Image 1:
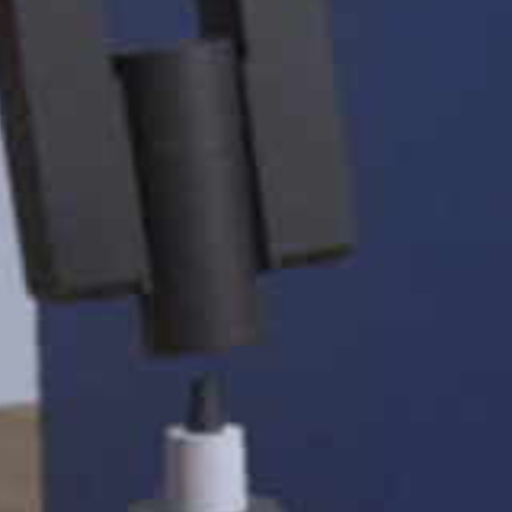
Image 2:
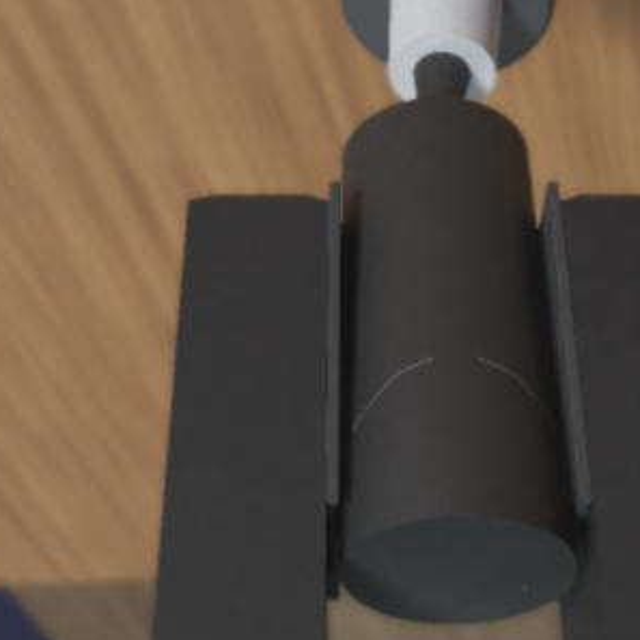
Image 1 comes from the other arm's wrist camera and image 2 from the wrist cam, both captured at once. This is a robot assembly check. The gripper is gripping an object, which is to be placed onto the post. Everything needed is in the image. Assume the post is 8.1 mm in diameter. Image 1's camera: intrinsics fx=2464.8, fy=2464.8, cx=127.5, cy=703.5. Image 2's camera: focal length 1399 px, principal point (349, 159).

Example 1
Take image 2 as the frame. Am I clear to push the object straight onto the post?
No. Swing the object's rear end 5° to the left and 3° toward the viewer, pivoting on its leading end. Then slide it straight on.
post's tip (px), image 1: (203, 378)
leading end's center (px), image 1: (203, 346)
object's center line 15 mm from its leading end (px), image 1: (185, 190)
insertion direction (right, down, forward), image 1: [0.02, 0.95, 0.30]
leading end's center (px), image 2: (434, 159)
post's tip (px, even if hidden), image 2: (438, 125)
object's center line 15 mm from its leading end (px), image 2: (445, 352)
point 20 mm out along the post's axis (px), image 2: (422, 368)
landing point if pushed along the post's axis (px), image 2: (437, 125)
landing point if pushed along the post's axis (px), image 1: (204, 378)
